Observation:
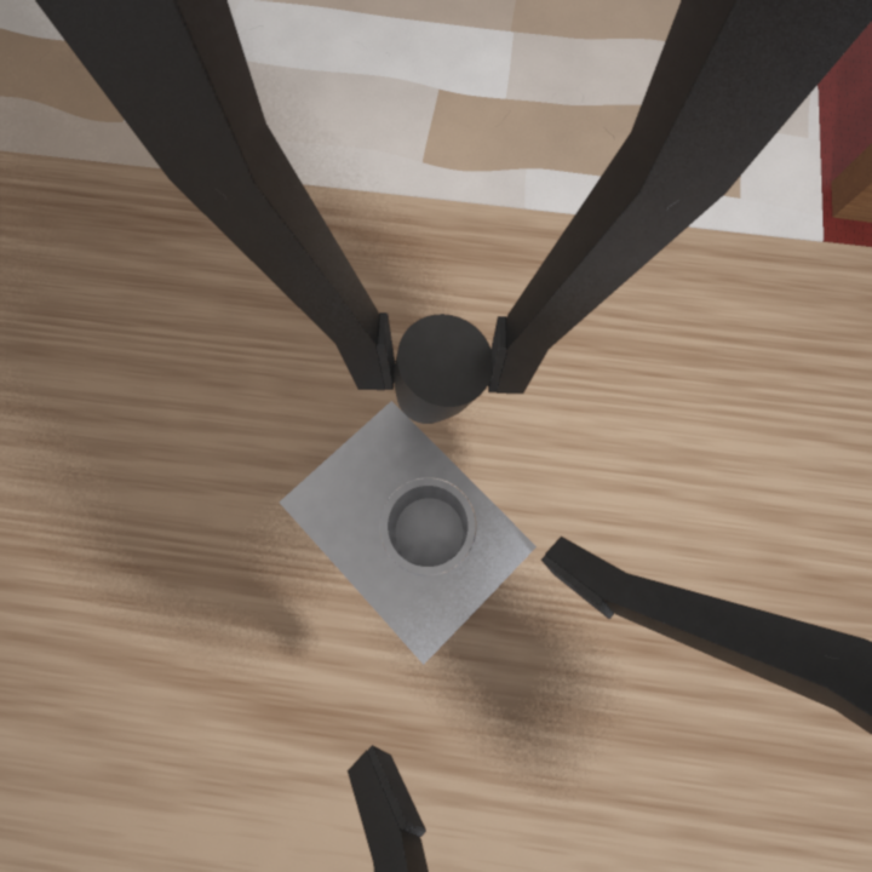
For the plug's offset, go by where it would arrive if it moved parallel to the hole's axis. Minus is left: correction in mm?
0.7 mm
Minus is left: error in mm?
-0.7 mm
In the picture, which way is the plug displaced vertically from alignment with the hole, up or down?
Up
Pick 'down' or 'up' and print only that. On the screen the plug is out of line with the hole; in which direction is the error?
up
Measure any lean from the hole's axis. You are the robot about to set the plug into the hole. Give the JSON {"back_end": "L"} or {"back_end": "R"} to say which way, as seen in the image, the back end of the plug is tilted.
{"back_end": "R"}
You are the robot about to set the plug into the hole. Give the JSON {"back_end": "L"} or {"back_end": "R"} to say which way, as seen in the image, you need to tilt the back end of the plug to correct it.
{"back_end": "L"}
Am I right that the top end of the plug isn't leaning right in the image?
No
